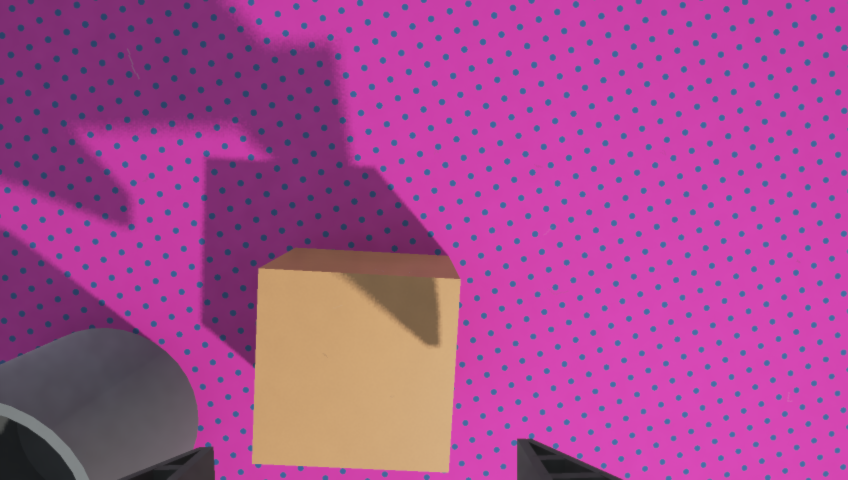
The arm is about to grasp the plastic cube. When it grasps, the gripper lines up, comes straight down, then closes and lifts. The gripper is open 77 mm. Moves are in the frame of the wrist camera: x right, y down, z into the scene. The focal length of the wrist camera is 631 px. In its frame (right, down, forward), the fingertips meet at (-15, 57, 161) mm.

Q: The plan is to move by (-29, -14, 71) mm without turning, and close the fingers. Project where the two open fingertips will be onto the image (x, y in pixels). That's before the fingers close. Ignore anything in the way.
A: (201, 358) and (410, 354)

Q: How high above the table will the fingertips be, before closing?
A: 35 mm

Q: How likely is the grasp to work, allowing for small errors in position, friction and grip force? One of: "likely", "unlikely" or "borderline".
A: unlikely

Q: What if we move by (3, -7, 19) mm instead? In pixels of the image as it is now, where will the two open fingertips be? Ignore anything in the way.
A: (249, 418) and (519, 412)

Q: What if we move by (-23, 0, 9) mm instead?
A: (139, 455) and (426, 447)
